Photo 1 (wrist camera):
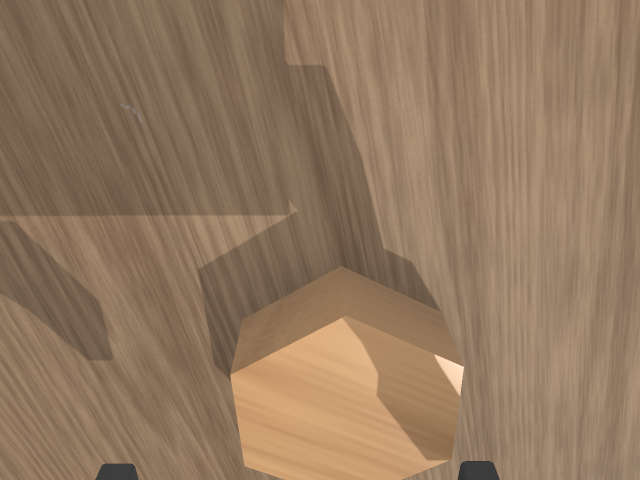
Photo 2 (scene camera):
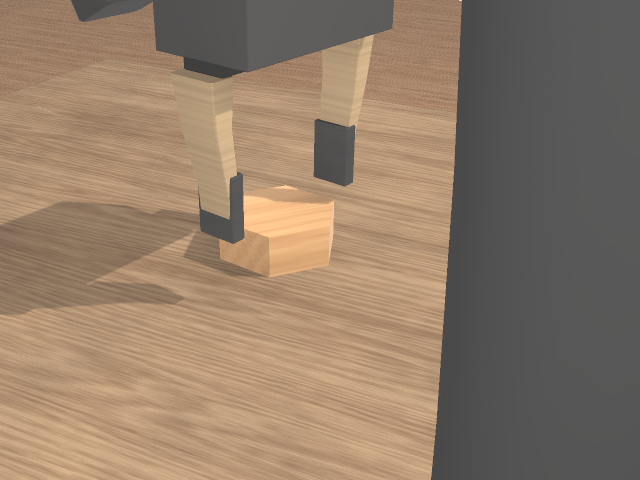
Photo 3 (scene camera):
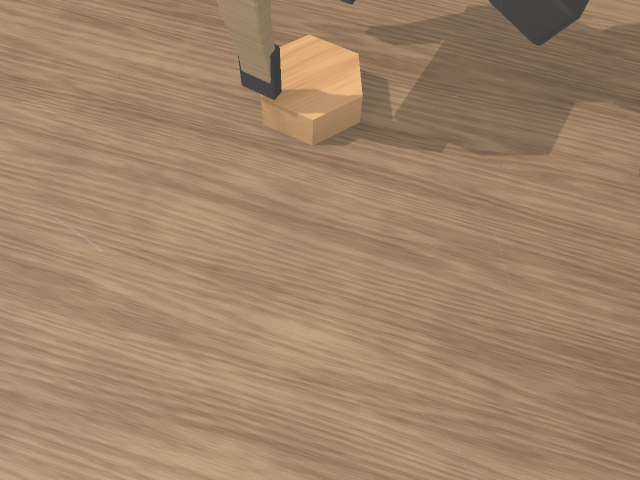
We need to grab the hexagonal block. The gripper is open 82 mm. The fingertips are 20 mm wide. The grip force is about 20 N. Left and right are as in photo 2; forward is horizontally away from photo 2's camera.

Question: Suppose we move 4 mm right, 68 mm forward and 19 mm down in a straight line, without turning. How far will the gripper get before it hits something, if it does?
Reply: About 43 mm
